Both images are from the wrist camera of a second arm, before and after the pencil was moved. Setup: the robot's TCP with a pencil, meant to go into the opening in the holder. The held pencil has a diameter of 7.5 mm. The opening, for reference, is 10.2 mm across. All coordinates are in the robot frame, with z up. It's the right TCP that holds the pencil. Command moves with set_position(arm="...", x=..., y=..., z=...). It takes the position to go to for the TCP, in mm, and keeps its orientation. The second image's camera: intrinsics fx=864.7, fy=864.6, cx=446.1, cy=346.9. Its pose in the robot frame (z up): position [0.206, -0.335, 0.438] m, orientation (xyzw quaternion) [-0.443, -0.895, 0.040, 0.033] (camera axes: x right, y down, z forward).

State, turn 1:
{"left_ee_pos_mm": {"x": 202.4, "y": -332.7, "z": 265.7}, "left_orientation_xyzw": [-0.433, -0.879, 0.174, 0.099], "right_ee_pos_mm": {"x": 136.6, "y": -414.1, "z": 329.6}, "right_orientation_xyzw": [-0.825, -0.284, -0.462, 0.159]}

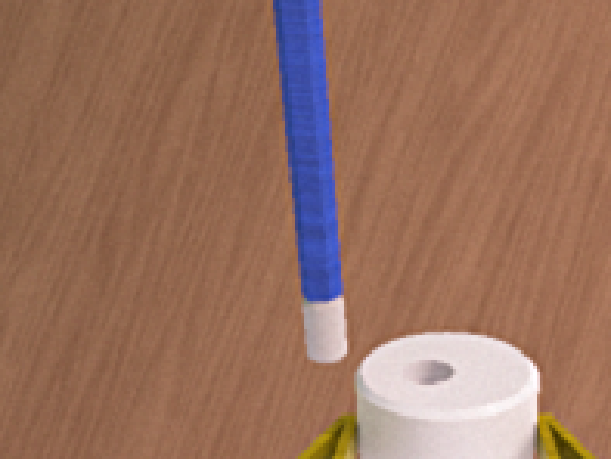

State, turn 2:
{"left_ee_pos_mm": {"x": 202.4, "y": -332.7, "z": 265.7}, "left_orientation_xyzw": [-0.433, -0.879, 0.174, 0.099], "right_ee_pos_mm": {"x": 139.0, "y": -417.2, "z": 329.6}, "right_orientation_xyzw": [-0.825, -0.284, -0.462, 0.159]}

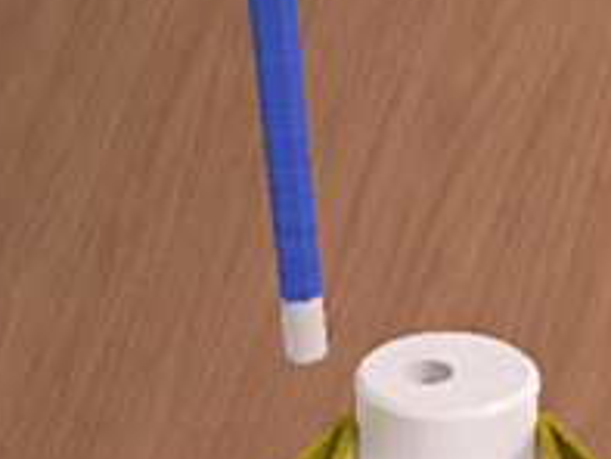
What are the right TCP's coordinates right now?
{"x": 139.0, "y": -417.2, "z": 329.6}
